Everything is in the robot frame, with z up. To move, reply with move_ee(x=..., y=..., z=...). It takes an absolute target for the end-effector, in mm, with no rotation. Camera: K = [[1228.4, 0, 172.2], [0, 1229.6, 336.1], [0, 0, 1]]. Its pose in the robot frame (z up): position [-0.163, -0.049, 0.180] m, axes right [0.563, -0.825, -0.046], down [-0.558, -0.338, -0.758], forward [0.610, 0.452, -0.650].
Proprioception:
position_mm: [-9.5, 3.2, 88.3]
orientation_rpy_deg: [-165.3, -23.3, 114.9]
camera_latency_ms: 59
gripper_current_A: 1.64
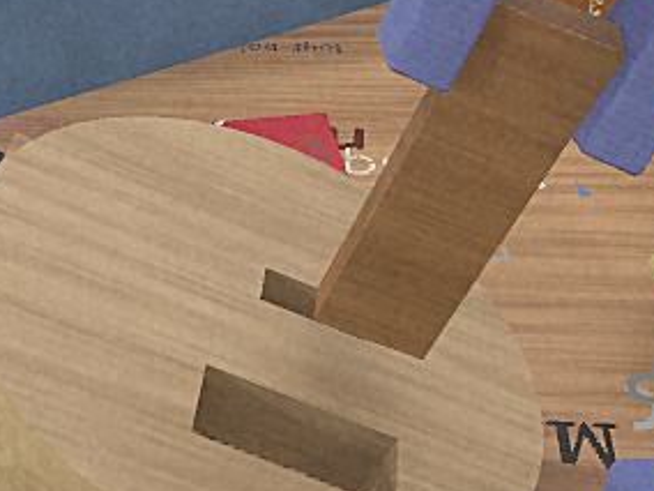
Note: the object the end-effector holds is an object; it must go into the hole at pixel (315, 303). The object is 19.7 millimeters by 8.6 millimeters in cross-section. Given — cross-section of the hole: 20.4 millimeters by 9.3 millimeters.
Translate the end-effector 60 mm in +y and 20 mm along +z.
move_ee(x=-9.5, y=63.2, z=108.3)
